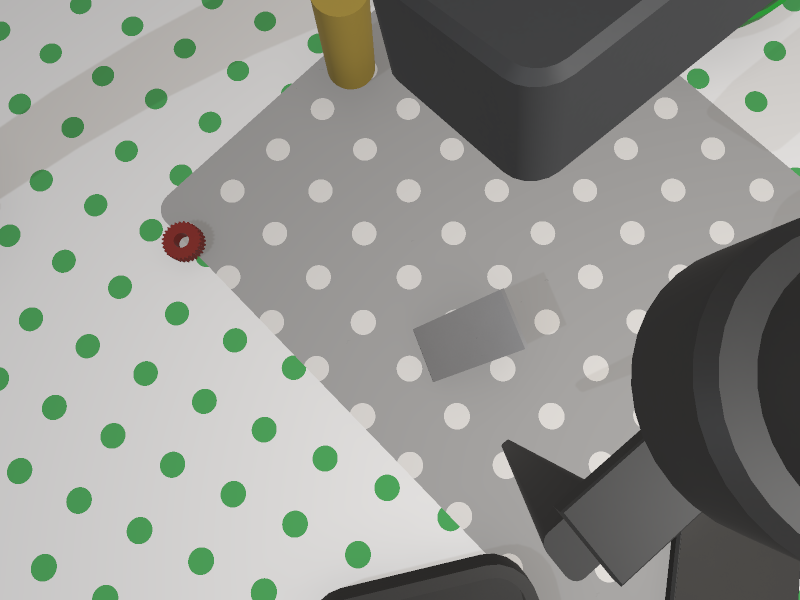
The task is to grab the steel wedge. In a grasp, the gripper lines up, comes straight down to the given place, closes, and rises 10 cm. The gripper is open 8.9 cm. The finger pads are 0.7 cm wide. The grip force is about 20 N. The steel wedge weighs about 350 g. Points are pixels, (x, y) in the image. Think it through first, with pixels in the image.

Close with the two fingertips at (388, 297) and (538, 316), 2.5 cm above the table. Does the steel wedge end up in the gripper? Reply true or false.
Way in: clear.
The fingers overlap it by 1.9 cm from their tips.
They only catch its edge, so the first finger pushes it aside.
Answer: false
